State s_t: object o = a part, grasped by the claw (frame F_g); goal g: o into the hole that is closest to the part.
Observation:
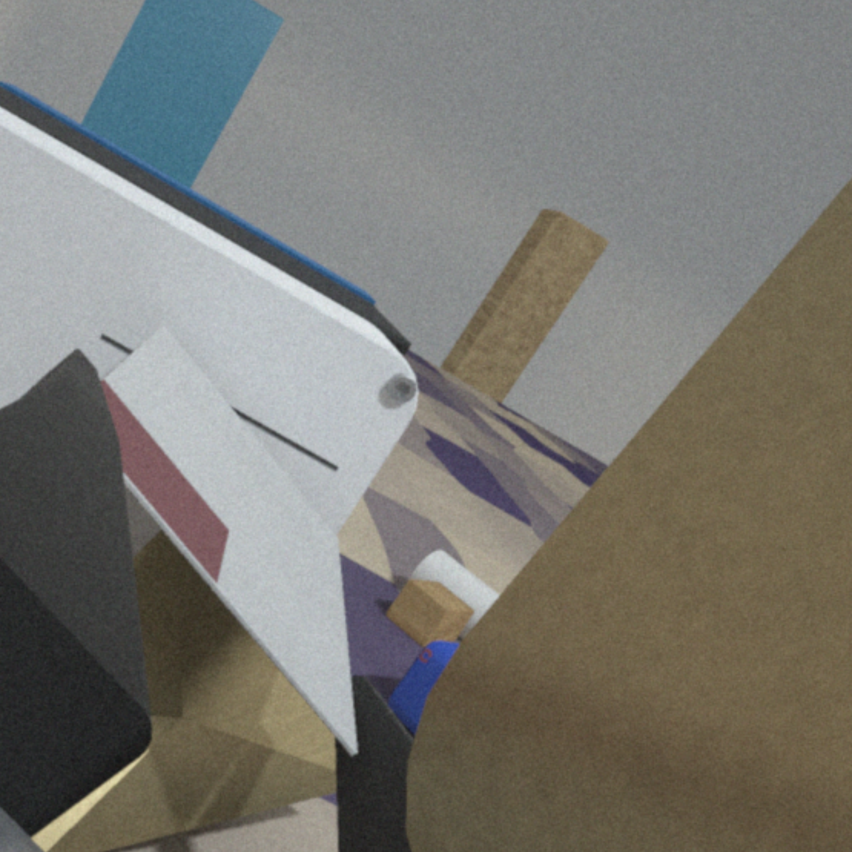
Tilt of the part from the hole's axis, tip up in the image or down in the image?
Down
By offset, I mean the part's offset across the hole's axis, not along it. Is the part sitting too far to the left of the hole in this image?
No
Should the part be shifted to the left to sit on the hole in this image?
Yes
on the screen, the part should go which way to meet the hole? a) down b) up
b
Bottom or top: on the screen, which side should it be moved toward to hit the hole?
top
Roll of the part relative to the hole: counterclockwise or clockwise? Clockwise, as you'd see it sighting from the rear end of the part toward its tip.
Clockwise
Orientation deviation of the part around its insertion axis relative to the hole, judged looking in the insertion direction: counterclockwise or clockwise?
clockwise
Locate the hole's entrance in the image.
(220, 403)
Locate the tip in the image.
(250, 434)
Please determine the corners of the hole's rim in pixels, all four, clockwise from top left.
(107, 335), (334, 464), (331, 469), (103, 341)
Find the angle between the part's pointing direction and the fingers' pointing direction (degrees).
7
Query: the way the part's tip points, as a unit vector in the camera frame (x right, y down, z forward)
[0.11, -0.22, 0.97]
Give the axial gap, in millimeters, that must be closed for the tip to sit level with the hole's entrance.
Can't tell exactly from nearly end-on: roughly 0 to 13 mm. A side view would settle it.
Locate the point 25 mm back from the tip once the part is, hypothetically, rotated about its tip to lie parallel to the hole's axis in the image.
(254, 470)
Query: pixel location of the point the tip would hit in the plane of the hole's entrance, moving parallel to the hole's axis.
(249, 426)
